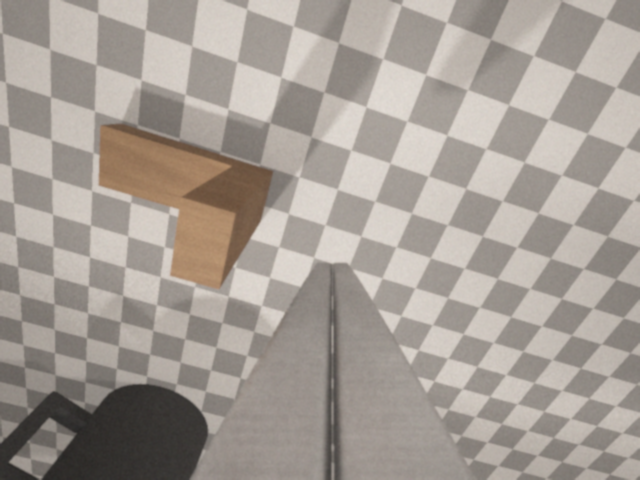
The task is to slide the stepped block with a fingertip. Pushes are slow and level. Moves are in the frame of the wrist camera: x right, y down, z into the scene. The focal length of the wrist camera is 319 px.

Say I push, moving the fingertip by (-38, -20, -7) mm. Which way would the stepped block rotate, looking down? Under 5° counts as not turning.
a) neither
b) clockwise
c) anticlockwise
c

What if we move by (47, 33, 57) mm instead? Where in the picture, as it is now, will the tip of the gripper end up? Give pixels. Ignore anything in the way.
(418, 322)

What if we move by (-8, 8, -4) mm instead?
(309, 296)

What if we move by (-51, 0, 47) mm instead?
(223, 260)
